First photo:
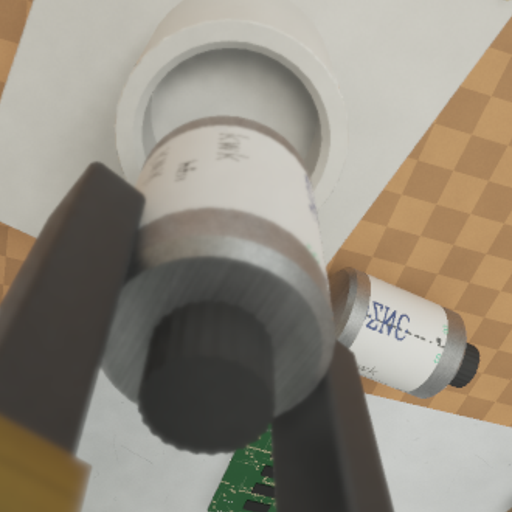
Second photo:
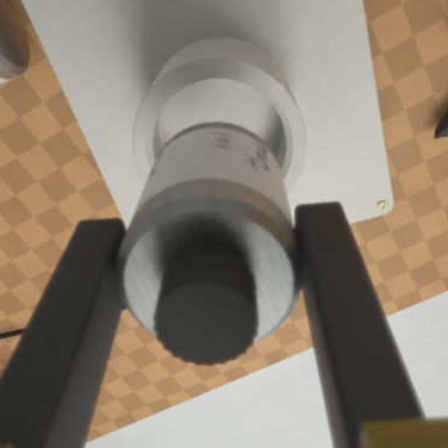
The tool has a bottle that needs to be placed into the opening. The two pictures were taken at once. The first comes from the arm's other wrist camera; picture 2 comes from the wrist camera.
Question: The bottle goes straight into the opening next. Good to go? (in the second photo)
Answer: Yes. It's lined up and straight, so slide it straight in.
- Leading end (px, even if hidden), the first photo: [225, 197]
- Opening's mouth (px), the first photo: [231, 144]
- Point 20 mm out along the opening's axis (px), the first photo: [227, 178]
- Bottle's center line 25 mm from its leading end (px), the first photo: [219, 259]
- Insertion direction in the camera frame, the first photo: [0.02, -0.58, 0.81]
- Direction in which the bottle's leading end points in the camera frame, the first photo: [0.02, -0.58, 0.81]
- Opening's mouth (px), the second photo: [219, 149]
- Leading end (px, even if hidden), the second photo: [217, 184]
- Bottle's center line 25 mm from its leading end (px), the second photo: [213, 225]
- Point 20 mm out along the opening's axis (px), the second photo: [218, 172]
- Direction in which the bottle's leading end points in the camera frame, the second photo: [0.00, -0.51, 0.86]
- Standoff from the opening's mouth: 29.6 mm
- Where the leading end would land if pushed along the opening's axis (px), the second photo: [219, 149]
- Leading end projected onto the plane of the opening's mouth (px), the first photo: [231, 145]
